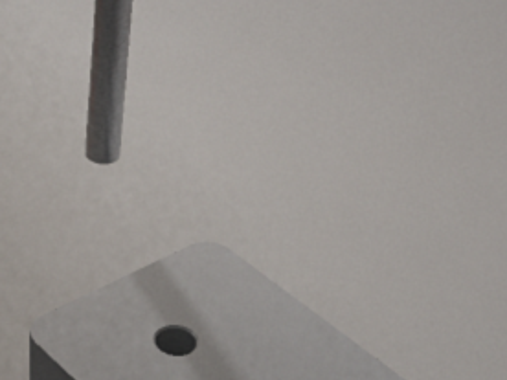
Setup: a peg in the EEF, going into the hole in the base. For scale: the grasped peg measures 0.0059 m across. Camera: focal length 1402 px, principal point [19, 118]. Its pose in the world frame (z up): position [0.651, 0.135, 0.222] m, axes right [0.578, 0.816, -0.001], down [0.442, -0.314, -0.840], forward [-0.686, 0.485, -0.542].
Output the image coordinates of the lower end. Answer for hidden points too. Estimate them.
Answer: [102, 154]

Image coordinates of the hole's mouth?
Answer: [176, 340]

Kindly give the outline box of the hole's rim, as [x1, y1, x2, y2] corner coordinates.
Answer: [155, 326, 196, 354]

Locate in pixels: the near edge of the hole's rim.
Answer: [175, 354]

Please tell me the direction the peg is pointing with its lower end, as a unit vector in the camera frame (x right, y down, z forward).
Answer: [-0.03, 0.85, 0.53]

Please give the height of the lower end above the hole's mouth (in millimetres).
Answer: 8.8

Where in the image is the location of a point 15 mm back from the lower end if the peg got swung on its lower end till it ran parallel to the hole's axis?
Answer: [105, 78]

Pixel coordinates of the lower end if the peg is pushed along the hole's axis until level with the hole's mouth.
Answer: [100, 196]

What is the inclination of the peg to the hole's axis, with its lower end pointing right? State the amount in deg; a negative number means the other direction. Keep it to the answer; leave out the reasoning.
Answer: -2

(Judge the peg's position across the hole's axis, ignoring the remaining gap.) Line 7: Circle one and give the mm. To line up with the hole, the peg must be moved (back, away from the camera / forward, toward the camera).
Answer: Forward, toward the camera, 35.3 mm

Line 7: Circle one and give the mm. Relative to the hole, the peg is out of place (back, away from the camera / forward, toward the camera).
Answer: Back, away from the camera, 35.3 mm

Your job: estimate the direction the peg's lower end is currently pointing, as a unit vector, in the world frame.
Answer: [-0.01, -0.03, -1.00]

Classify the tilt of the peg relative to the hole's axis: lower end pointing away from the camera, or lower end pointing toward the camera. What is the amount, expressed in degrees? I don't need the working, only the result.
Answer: 1° toward

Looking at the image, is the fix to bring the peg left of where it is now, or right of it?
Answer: The fix is to bring it right.

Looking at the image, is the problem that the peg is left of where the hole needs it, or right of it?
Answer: It's left of it.

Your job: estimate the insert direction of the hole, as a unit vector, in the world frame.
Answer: [0.00, 0.00, -1.00]

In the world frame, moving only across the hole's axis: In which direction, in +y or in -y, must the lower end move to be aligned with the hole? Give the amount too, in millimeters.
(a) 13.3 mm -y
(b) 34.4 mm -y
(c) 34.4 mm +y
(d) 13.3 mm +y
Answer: a

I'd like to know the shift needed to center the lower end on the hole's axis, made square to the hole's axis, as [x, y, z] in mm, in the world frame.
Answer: [35.2, -13.3, 0.0]
